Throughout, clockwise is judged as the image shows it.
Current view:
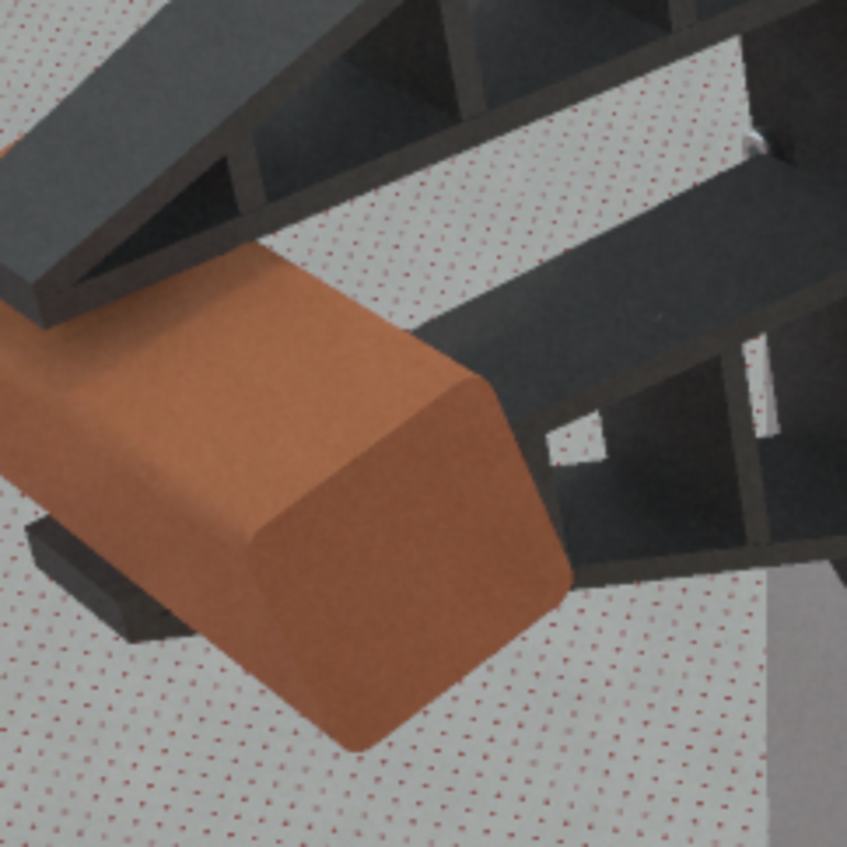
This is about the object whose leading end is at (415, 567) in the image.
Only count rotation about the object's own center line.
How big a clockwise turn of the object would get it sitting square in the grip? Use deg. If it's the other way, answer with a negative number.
12
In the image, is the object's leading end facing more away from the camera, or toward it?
toward
